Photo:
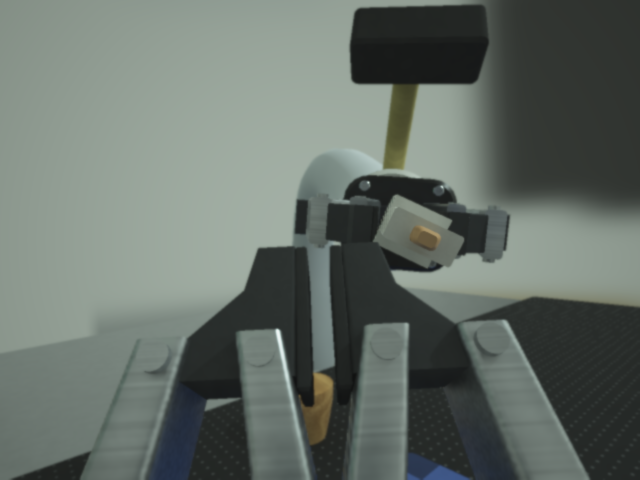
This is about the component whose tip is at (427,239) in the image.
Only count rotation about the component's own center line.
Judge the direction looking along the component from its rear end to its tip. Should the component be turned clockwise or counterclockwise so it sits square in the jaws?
Clockwise

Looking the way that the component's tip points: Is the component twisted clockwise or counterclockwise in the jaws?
Counterclockwise

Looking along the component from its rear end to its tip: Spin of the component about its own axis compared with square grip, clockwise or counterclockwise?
Counterclockwise

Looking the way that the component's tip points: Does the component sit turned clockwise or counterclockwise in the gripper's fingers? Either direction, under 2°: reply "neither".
Counterclockwise
